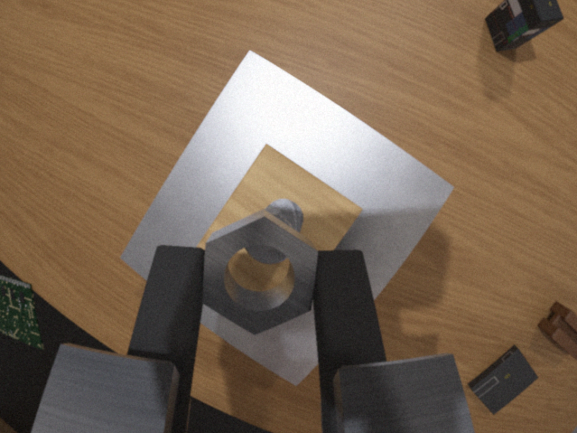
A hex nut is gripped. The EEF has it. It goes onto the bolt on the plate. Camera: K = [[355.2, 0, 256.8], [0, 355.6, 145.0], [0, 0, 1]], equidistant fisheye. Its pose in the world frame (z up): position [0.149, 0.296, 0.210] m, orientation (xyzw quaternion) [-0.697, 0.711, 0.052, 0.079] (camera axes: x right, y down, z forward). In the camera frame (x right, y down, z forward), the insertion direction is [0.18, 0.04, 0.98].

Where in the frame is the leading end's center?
(258, 263)

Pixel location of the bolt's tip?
(268, 239)

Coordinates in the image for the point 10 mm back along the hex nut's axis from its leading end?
(259, 274)

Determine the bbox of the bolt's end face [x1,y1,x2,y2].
[244, 215, 293, 263]

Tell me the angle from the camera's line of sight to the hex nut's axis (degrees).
16°

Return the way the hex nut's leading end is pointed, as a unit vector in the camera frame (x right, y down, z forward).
[0.00, 0.05, 1.00]

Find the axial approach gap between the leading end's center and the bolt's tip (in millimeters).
10.3 mm

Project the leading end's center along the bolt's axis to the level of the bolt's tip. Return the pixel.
(265, 253)

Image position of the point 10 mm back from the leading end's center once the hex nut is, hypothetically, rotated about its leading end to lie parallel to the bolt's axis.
(251, 274)

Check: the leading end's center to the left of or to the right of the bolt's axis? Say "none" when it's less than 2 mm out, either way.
none

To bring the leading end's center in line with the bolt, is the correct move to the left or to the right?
Right

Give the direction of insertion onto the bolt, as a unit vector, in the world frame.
[0.00, 0.00, -1.00]

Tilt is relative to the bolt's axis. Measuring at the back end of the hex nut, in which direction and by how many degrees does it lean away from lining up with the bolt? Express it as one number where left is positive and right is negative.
-11°

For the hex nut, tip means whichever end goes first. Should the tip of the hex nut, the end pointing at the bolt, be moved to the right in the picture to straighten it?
Yes

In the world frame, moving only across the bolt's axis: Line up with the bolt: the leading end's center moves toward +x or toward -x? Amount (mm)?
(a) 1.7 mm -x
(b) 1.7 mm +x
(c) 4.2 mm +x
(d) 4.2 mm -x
c

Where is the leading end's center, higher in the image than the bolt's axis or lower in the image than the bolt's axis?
Lower

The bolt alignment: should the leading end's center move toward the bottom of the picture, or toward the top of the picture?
Up

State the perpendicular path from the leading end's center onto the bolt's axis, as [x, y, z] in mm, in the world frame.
[4.2, -1.1, 0.0]

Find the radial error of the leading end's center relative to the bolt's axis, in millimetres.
4.3 mm
